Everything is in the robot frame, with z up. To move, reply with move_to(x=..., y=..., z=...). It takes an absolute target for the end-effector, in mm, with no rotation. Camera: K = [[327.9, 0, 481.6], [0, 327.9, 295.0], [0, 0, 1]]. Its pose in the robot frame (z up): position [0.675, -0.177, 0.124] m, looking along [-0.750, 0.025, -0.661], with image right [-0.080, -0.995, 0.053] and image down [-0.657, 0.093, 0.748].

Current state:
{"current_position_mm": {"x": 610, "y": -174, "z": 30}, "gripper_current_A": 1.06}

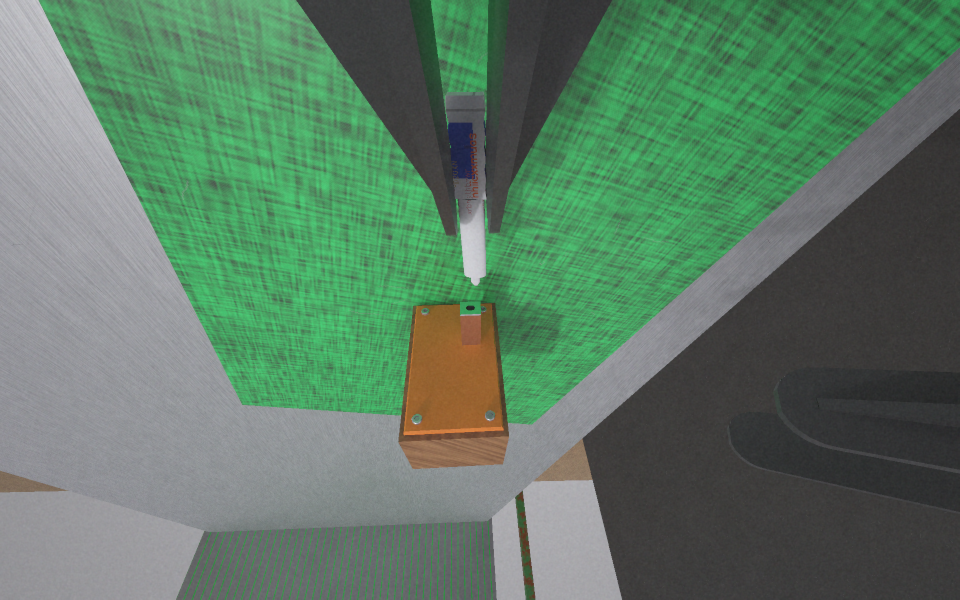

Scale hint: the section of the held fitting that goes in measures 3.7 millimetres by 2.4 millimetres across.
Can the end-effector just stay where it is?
move_to(x=610, y=-174, z=30)
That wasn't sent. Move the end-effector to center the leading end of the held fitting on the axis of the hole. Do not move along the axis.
move_to(x=610, y=-172, z=24)
